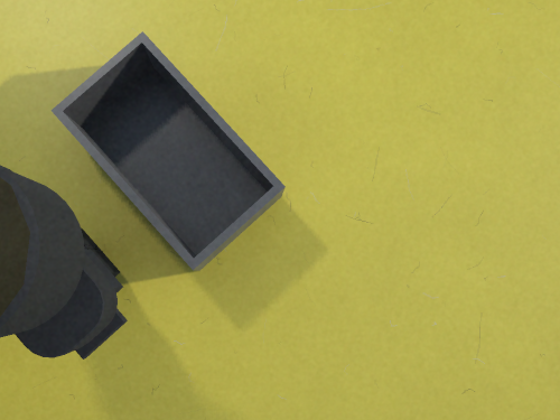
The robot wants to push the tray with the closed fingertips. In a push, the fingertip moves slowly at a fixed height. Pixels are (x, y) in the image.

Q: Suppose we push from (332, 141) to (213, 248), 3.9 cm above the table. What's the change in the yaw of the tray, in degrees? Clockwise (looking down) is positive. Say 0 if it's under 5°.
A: 40
